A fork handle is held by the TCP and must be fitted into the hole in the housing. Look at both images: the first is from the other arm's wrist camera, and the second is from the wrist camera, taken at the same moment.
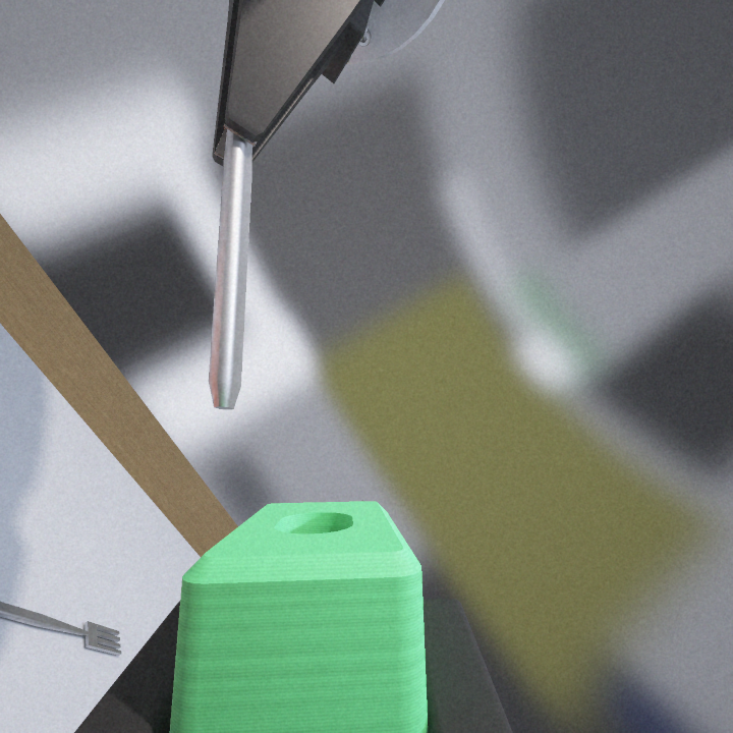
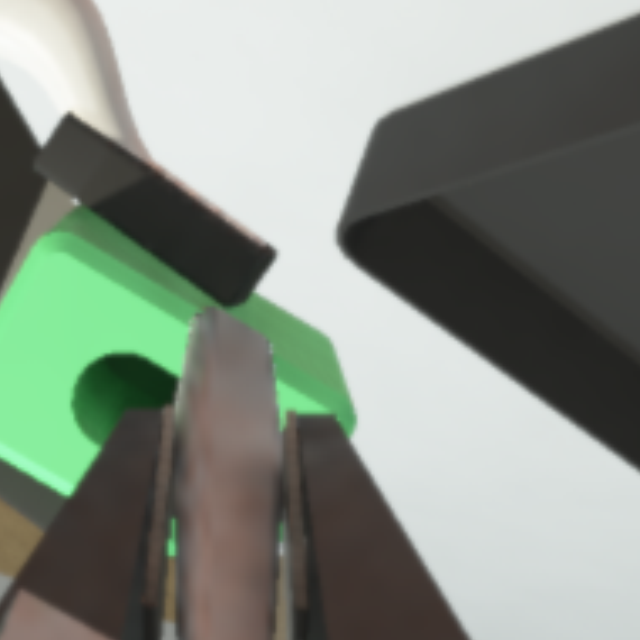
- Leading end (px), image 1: (224, 408)
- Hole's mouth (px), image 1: (315, 521)
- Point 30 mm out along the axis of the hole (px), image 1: (318, 328)
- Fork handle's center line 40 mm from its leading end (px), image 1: (237, 189)
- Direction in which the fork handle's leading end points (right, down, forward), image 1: [0.02, 0.98, -0.20]
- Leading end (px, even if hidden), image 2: (230, 331)
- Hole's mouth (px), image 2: (140, 413)
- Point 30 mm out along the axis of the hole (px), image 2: (119, 490)
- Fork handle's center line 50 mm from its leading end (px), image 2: (228, 470)
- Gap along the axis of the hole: 17.1 mm
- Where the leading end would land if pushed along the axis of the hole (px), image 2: (231, 303)
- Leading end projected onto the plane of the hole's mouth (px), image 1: (216, 521)
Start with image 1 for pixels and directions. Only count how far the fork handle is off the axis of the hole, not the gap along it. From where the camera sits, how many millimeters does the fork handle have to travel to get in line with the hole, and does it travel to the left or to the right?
14.4 mm, to the right
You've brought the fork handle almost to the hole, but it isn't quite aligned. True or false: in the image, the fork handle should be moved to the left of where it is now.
False
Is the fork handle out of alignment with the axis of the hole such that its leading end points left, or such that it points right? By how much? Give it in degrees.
Right, 0.3°
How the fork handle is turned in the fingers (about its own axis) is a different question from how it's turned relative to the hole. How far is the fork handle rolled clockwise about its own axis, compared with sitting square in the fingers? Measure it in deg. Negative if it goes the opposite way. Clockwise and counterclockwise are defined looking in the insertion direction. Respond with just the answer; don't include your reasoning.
30.1
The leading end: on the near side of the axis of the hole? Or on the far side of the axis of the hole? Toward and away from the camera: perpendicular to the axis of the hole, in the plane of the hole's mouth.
Far side
